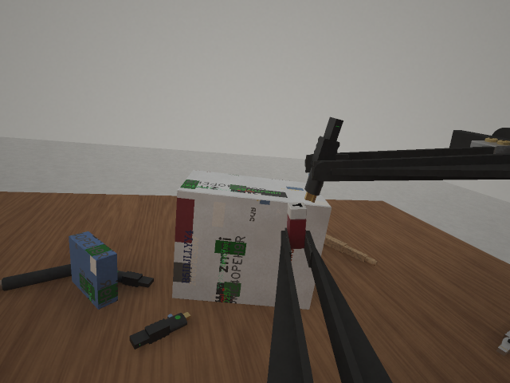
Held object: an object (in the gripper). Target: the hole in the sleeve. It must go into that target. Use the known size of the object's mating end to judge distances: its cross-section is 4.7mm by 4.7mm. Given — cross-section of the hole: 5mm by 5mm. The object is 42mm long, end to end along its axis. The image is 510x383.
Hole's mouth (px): (297, 205)
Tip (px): (308, 200)
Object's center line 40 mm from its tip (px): (334, 123)
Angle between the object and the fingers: 75°
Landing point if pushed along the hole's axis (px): (308, 204)
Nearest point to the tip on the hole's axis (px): (297, 200)
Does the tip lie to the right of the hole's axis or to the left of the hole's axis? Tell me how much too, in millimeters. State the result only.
Right, 5.9 mm
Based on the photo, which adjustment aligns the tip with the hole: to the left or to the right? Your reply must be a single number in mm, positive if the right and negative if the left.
-5.9
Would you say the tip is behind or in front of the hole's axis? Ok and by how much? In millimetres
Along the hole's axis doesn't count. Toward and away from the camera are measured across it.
Behind, 1.4 mm
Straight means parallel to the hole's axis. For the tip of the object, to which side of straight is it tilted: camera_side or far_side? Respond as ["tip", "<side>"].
["tip", "camera_side"]
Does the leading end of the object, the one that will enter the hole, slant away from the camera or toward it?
toward
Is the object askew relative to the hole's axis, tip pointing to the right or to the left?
Left
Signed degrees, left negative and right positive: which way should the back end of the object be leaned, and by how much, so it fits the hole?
-14°
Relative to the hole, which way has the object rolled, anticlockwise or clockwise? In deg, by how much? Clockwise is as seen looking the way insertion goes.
Can't tell exactly from this view: probably between 30° clockwise and 20° anticlockwise. I'd look again from closer, or from another side.
